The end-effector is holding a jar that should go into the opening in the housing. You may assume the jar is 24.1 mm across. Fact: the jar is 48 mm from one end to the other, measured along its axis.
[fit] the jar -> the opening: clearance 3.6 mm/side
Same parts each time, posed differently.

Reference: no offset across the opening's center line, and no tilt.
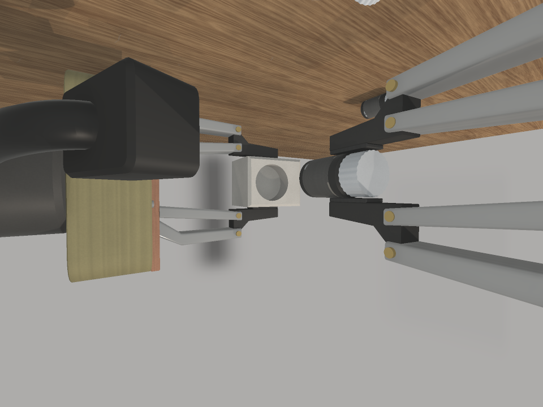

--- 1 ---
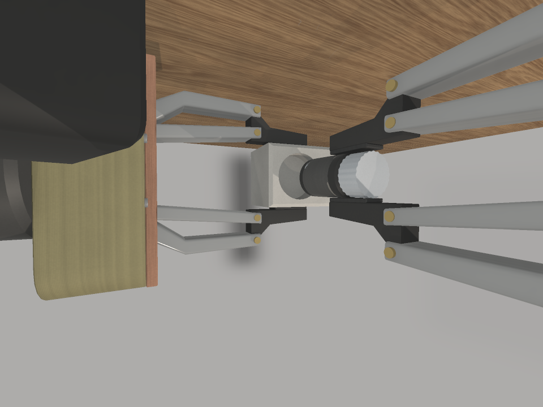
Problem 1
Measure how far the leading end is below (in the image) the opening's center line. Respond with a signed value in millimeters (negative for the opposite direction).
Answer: +2.2

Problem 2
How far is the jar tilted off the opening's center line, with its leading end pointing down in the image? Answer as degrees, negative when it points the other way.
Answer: -2.3

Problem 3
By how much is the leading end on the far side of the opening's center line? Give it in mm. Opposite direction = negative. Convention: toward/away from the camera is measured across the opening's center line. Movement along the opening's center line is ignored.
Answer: +5.3

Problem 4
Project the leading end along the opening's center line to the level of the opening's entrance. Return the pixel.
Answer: (307, 178)

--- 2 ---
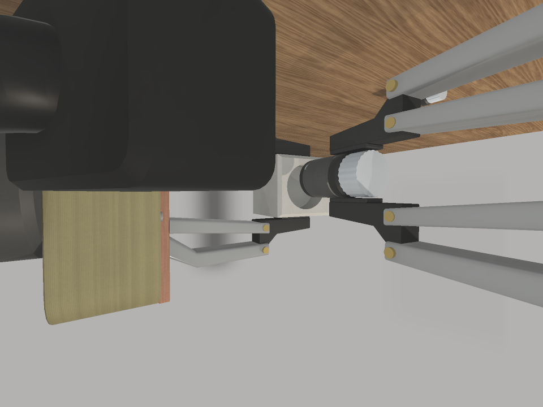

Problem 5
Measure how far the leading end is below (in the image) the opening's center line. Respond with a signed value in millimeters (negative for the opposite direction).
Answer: -5.0

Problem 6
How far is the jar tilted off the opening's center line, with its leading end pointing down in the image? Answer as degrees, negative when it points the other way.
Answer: 0.0

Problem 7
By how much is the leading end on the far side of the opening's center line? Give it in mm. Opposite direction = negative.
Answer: -1.7

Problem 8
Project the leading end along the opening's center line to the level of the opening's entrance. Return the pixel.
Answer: (304, 179)

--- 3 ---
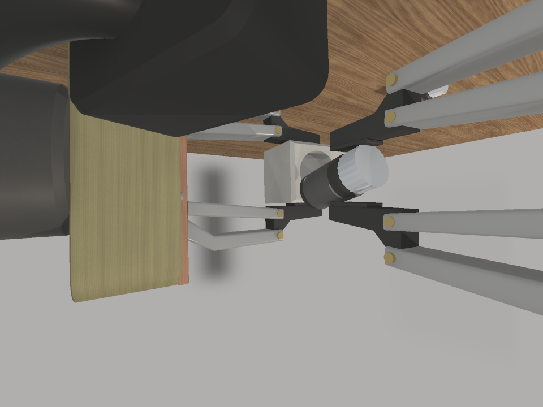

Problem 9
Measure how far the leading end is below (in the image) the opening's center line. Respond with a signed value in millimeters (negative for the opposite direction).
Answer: +13.0

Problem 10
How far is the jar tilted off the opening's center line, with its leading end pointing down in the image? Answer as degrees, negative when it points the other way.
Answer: +13.0

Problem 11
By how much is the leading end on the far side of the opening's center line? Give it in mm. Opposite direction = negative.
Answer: -13.6

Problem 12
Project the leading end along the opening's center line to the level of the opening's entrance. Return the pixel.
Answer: (305, 193)

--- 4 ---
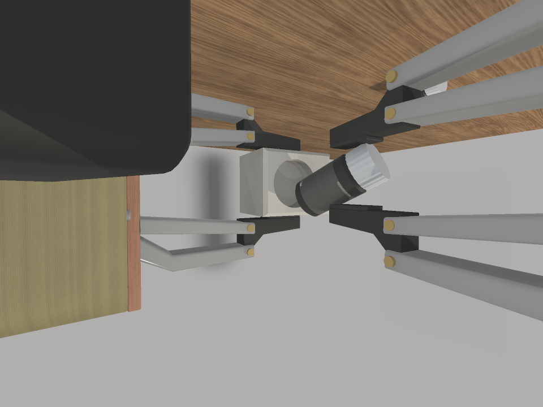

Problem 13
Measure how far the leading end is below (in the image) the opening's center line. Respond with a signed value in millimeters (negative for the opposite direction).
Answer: +10.6

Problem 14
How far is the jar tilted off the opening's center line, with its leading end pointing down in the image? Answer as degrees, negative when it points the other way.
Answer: +25.7

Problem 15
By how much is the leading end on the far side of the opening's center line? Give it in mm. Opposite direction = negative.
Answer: +3.6

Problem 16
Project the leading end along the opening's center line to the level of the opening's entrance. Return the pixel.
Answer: (300, 199)
